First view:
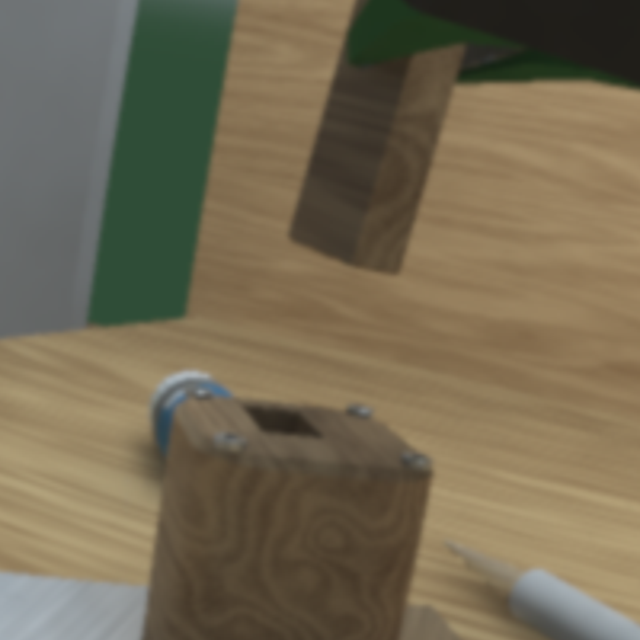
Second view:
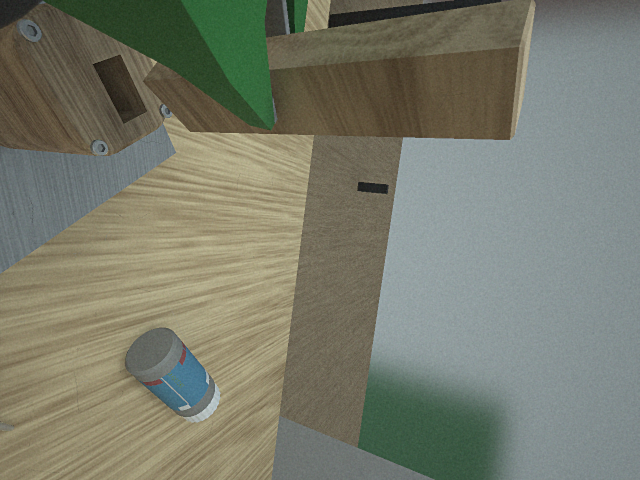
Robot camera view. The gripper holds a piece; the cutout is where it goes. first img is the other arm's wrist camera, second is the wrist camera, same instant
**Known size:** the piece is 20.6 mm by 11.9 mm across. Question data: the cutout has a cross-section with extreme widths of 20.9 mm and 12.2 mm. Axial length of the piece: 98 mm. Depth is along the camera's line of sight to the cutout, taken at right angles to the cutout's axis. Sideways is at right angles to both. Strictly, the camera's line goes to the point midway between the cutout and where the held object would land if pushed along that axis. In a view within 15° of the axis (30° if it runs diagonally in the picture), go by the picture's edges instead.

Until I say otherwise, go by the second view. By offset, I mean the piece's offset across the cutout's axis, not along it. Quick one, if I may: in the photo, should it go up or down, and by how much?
Up, 2 mm

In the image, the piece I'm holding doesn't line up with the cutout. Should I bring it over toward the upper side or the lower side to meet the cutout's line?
upper

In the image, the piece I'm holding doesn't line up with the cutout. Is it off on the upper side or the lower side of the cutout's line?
lower

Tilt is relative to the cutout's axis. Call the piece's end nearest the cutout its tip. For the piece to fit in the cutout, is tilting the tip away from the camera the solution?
No

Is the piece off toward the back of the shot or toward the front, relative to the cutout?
Toward the front

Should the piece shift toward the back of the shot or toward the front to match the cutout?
Toward the back

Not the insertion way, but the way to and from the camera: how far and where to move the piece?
6 mm farther from the camera

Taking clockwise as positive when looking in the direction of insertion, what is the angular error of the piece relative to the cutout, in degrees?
-23°

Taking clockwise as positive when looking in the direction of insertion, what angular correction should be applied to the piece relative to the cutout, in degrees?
23°
